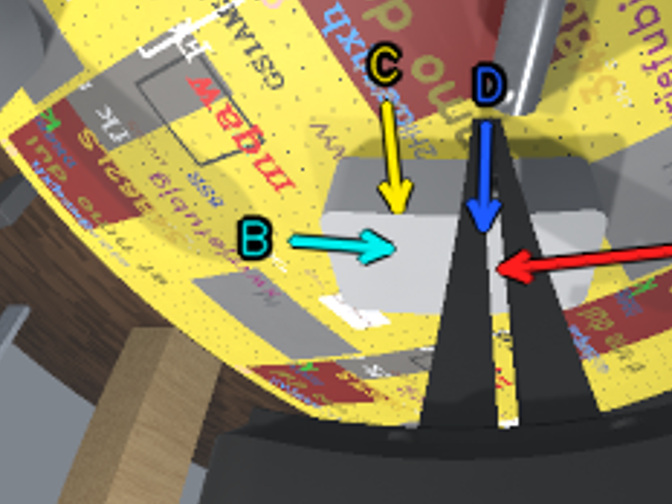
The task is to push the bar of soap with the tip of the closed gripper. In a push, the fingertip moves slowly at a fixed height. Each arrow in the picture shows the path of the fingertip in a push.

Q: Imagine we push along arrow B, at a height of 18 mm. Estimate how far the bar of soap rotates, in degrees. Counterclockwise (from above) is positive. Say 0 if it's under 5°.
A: 0
